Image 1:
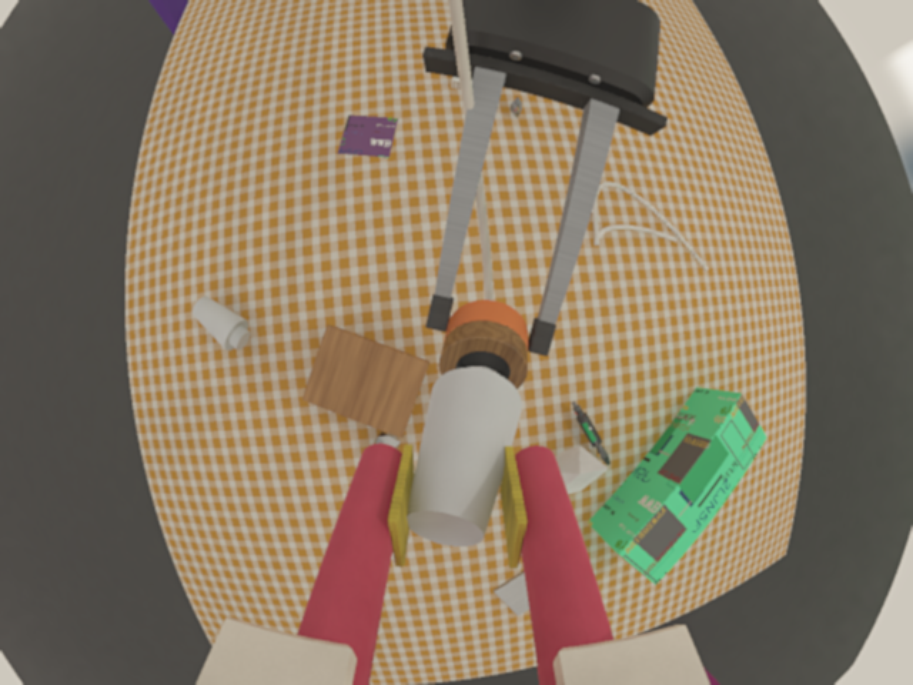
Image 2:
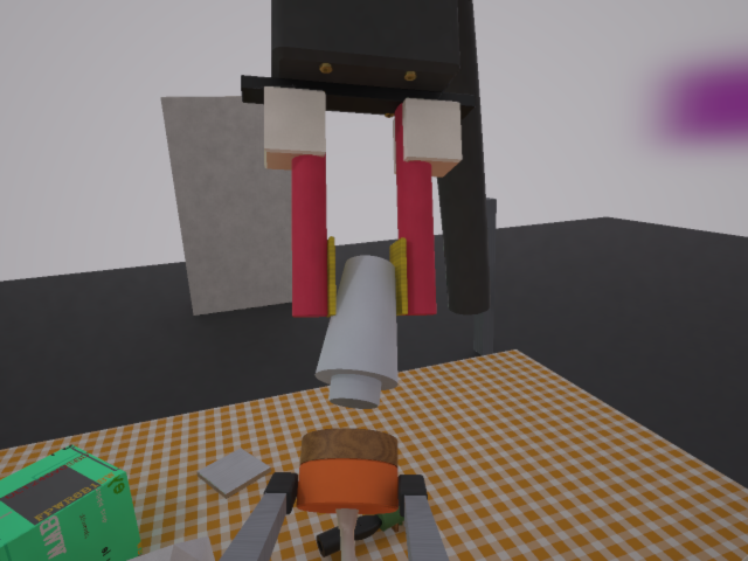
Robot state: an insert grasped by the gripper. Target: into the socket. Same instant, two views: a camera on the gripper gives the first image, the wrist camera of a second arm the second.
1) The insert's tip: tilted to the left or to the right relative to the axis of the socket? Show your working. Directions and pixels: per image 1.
Tip at [480, 385]
50 mm back along its center line: [450, 505]
If it were straight, that would be at [462, 514]
The difference has a component of 13.1 px to the left
At about 3.53 px/mm, that's 13.1 / 3.53 = 3.7 mm
Its rear end leans asin(3.7 / 50) = 4° that way, so its tip points to the right
Answer: right
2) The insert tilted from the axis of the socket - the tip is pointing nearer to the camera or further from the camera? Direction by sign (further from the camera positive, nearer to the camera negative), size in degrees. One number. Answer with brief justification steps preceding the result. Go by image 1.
Tip at [480, 385]
50 mm back along its center line: [450, 505]
If it were straight, that would be at [462, 514]
The difference has a component of 6.5 px nearer to the camera
At about 1.24 px/mm, that's 6.5 / 1.24 = 5.2 mm
Its rear end leans asin(5.2 / 50) = 6° that way, so its tip points further from the camera
Answer: 6
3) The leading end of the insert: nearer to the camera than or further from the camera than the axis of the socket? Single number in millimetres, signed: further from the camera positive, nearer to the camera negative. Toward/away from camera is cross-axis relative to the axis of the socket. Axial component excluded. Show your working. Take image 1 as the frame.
Image 1: tip at [480, 385], socket at [482, 370]
Image 2: tip at [353, 403], socket at [350, 439]
Let g be the gap along the axis, d the offset away from image 1's camera, and s the offset to the right in image 1
s ≈ -0.3 mm
In image 1 it looks 5.6 mm out along the axis: 0.73 g + 0.68 d = 5.6
In image 2 it looks 12.9 mm out along the axis: 0.98 g - 0.21 d + 0.02 s = 12.9
Solving: g = 12.1 mm, d = -4.8 mm
Answer: -4.8
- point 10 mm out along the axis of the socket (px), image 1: [480, 390]
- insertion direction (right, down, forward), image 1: [0.14, -0.67, 0.73]
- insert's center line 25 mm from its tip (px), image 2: [361, 340]
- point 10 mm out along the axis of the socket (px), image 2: [351, 412]
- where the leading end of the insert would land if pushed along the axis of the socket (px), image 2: [352, 436]
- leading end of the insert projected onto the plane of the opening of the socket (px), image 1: [483, 362]
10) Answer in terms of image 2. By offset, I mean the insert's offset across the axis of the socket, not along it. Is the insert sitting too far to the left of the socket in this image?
No
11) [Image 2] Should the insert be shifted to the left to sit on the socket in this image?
Yes
